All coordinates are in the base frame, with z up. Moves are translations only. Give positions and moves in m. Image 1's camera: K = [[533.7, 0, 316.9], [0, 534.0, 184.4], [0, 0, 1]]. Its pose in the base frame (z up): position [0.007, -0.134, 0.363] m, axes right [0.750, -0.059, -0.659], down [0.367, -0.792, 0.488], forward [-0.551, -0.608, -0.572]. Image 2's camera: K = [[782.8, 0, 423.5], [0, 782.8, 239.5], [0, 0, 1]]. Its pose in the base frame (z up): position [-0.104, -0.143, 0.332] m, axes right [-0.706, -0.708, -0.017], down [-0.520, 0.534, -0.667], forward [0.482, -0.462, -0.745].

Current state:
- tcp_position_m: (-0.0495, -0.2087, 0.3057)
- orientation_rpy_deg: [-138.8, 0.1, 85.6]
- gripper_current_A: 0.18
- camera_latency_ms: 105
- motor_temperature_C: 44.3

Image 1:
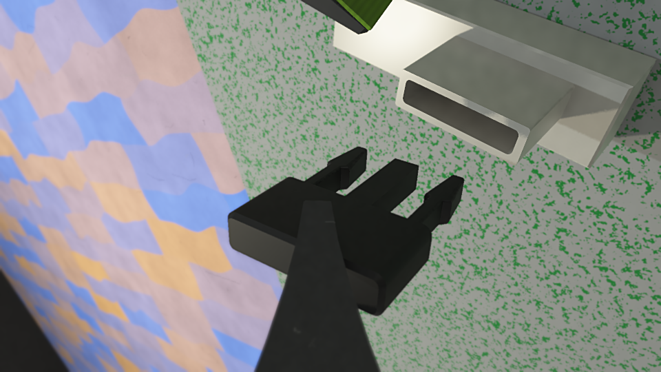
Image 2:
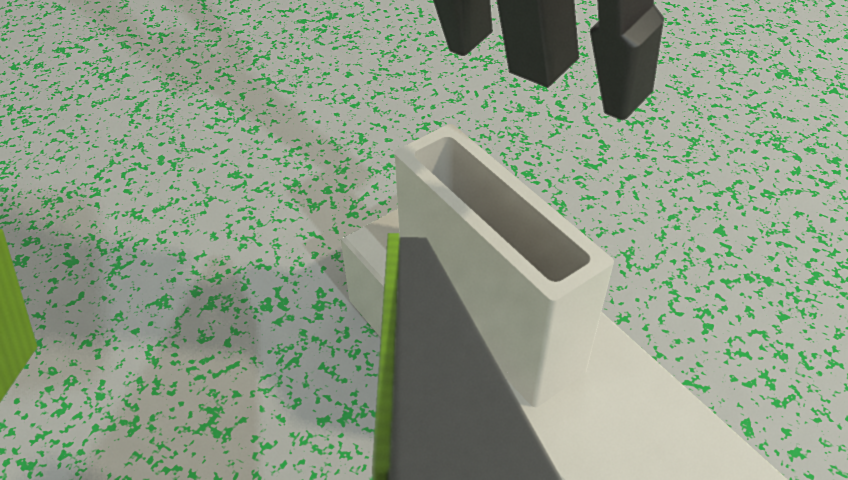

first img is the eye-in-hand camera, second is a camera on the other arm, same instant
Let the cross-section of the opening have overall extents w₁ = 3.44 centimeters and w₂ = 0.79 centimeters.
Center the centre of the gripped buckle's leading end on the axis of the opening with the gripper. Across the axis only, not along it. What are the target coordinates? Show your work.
Now at (-0.0495, -0.2087, 0.3057)
Move by (0.0011, 0.0067, 0.0000)
x: -0.0495 + 0.0011 = -0.0484
y: -0.2087 + 0.0067 = -0.2020
z: 0.3057 + 0.0000 = 0.3057
Final answer: (-0.0484, -0.2020, 0.3057)
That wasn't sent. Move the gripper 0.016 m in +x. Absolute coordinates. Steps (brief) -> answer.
Now at (-0.0495, -0.2087, 0.3057)
Move by (0.0160, 0.0000, 0.0000)
x: -0.0495 + 0.0160 = -0.0335
y: -0.2087 + 0.0000 = -0.2087
z: 0.3057 + 0.0000 = 0.3057
Final answer: (-0.0335, -0.2087, 0.3057)
